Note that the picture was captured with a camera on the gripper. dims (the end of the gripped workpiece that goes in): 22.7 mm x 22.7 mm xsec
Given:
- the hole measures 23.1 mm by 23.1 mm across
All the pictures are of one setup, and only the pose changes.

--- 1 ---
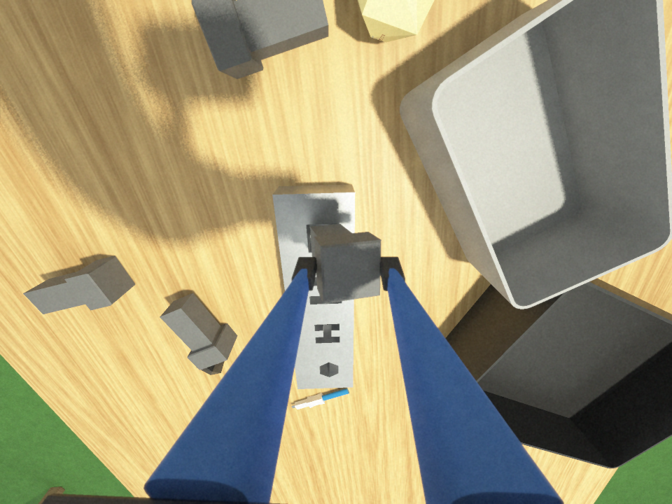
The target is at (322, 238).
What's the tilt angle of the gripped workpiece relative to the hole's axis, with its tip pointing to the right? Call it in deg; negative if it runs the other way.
-12
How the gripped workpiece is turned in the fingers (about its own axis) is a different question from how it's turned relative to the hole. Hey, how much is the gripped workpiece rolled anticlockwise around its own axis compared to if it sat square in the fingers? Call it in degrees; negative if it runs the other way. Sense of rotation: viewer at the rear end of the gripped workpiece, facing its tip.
1
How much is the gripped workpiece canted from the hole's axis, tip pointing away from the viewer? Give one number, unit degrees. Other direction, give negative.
9
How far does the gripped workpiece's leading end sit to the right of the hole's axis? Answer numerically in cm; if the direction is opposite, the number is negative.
0.2
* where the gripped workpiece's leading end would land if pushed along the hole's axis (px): (326, 237)
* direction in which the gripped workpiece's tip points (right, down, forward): [-0.24, -0.30, 0.92]

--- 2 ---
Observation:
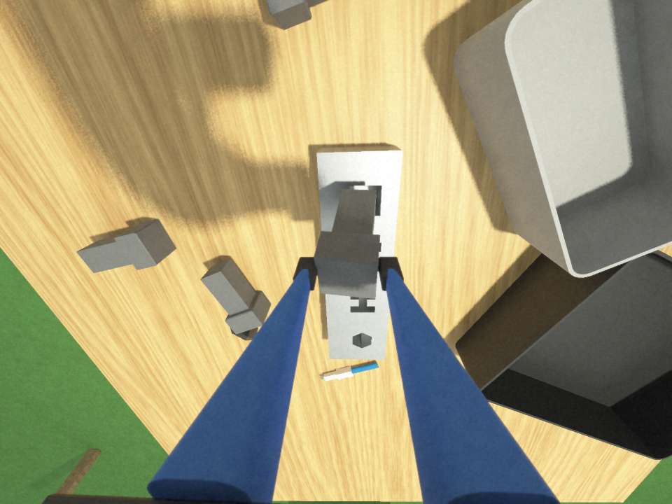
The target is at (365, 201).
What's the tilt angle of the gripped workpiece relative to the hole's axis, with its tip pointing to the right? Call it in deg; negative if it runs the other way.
10
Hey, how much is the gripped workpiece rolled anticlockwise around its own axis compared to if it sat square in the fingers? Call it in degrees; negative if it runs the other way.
1
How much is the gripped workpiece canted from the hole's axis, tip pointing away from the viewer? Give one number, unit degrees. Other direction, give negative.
-18
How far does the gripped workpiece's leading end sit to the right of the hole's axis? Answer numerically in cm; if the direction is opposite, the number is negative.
-0.4
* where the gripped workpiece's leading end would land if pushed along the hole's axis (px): (358, 197)
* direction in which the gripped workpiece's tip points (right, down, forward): [0.16, -0.73, 0.66]

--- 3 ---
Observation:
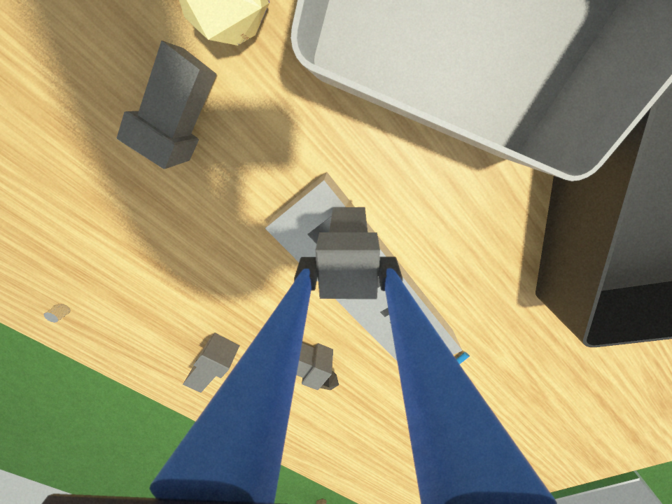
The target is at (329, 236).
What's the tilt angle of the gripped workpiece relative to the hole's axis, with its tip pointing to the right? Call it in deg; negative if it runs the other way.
0
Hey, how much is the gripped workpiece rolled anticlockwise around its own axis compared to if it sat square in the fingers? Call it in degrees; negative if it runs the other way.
0
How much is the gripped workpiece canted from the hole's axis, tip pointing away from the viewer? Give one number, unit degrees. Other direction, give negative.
-3
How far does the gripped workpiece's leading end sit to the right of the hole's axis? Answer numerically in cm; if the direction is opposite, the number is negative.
1.4
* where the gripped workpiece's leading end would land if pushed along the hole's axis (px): (349, 221)
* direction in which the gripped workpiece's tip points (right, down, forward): [0.05, -0.53, 0.85]
